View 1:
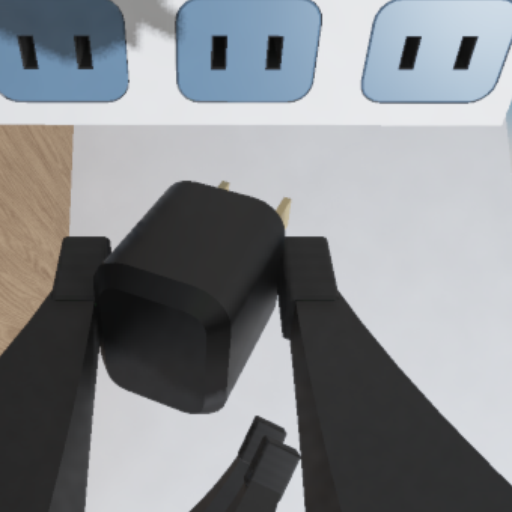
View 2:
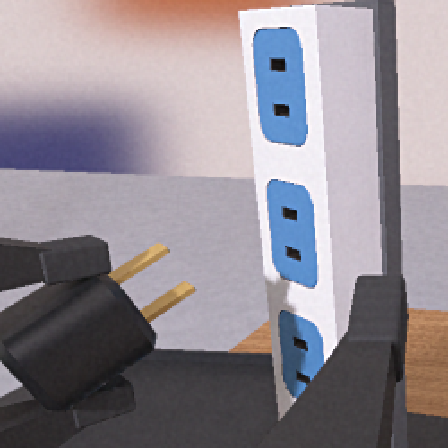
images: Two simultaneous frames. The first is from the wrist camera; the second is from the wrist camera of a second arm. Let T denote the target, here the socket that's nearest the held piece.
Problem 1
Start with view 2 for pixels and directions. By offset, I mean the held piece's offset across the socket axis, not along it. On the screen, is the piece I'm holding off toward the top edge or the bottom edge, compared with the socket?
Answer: bottom
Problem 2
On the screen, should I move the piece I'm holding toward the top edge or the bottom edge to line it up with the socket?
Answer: top
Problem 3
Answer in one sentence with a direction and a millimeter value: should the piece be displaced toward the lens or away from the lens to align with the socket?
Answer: It should be displaced 9.6 mm away from the lens.
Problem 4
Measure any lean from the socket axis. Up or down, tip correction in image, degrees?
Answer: Down 22.0°
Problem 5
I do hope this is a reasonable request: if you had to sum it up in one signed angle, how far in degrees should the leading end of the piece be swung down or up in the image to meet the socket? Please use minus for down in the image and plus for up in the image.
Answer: -22.0°
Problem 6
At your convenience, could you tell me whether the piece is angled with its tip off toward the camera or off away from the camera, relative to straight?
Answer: Toward
